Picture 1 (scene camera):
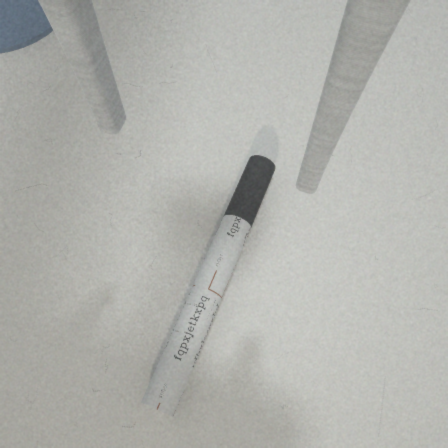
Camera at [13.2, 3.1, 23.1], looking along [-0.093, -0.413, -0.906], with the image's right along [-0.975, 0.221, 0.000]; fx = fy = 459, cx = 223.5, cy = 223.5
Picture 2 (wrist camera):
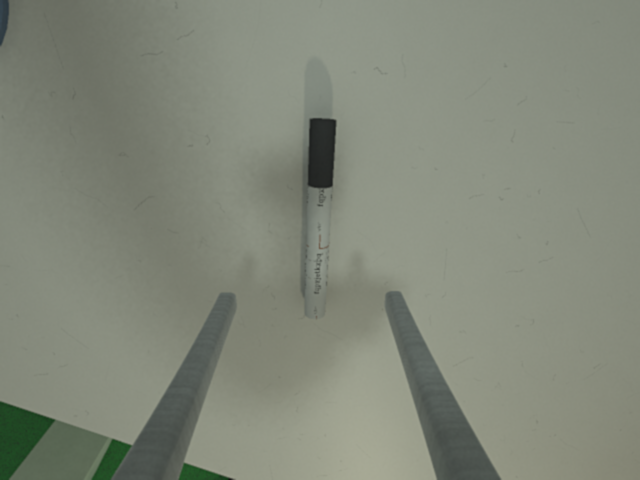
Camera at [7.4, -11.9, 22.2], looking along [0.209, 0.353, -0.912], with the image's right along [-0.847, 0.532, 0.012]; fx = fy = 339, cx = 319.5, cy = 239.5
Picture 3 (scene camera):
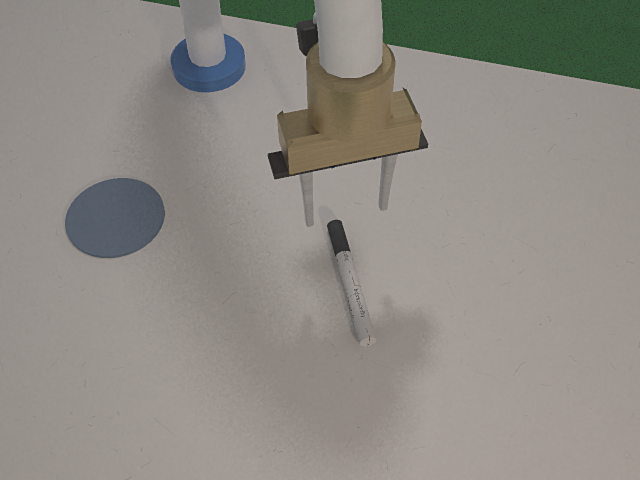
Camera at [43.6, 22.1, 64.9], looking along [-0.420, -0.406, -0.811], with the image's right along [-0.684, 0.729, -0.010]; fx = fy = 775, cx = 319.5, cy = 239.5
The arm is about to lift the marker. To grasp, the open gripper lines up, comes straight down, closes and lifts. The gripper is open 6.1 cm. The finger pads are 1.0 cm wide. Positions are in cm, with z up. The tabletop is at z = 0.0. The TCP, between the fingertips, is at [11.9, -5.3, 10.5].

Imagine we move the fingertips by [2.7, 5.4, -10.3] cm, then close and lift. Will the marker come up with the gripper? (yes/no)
yes
